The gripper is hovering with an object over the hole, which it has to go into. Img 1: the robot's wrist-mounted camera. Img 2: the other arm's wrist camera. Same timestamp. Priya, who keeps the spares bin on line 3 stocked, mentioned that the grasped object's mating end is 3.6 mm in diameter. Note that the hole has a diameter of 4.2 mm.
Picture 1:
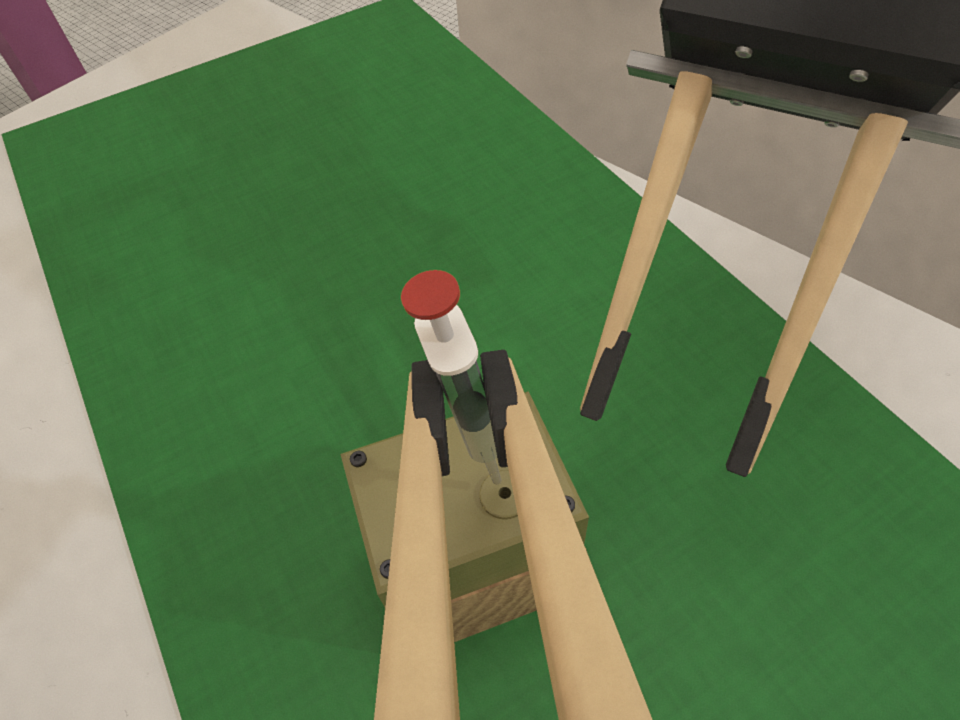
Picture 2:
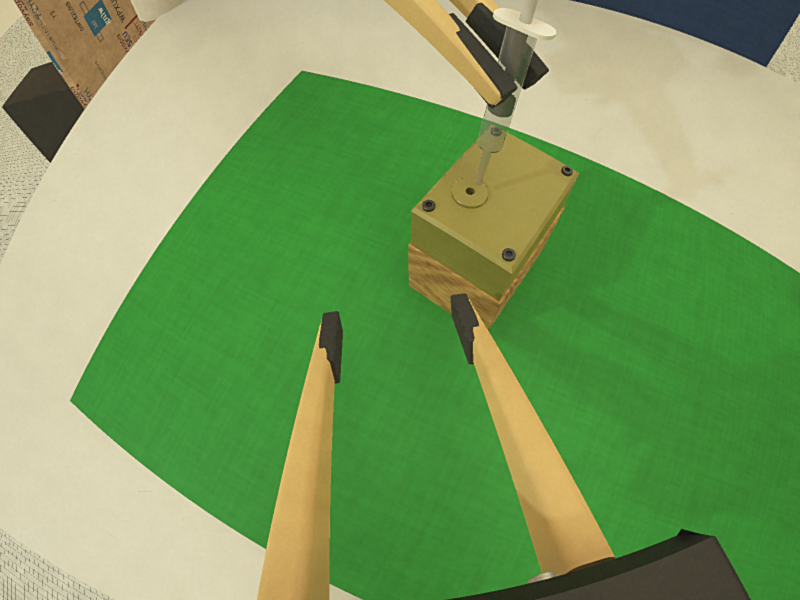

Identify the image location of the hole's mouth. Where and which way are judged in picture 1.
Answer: (504, 492)
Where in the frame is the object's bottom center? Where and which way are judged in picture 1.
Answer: (496, 480)
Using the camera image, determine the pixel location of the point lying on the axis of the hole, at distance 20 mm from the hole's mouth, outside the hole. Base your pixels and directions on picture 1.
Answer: (502, 464)
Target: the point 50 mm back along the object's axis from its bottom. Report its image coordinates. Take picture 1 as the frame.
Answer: (467, 398)
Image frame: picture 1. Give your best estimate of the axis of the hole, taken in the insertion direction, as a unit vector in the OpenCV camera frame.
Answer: [0.06, 0.58, 0.81]
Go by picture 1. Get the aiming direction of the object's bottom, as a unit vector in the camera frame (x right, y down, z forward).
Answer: [0.17, 0.56, 0.81]
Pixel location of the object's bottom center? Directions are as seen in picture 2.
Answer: (478, 183)
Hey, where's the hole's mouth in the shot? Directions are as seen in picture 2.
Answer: (470, 191)
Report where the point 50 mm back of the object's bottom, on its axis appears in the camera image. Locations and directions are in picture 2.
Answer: (506, 88)
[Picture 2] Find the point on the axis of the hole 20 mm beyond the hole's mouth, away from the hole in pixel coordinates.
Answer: (475, 161)
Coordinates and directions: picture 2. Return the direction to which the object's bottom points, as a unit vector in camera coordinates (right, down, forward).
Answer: [-0.07, 0.45, 0.89]
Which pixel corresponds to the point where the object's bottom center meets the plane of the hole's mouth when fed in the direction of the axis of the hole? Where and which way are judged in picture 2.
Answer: (476, 191)
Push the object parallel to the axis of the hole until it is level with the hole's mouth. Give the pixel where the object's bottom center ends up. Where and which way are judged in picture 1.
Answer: (497, 488)
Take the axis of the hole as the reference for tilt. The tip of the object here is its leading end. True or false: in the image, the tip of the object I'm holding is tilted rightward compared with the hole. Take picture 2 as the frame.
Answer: False
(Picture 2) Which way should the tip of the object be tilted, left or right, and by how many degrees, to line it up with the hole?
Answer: Right, 4 degrees
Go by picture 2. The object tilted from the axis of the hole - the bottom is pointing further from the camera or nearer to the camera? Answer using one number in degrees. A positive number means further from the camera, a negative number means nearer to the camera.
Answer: -5
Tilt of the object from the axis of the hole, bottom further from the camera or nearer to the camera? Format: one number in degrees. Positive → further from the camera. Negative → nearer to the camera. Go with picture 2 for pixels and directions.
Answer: -5
